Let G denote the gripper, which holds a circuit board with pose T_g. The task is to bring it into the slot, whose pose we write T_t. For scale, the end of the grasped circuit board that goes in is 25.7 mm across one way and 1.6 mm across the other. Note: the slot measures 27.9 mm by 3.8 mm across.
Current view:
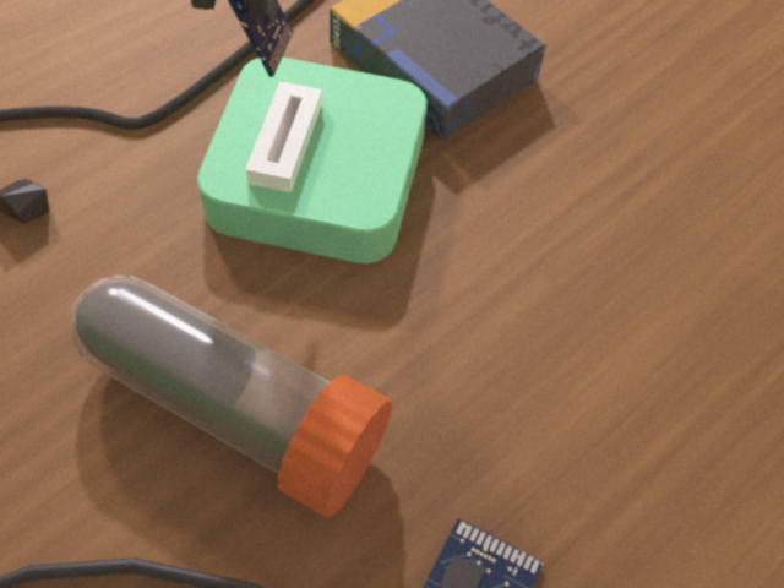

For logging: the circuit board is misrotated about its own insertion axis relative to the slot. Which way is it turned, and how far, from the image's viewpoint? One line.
counterclockwise 7 degrees
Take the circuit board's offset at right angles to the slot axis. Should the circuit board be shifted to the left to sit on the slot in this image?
Yes
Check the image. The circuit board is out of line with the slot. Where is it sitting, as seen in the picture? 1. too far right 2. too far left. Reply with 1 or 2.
1
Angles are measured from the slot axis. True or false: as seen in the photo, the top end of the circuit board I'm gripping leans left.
True
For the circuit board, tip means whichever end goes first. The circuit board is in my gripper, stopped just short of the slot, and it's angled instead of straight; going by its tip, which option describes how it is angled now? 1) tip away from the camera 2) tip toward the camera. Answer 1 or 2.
2
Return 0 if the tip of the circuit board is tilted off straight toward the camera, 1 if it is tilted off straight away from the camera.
0
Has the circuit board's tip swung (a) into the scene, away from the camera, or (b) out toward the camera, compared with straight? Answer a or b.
b
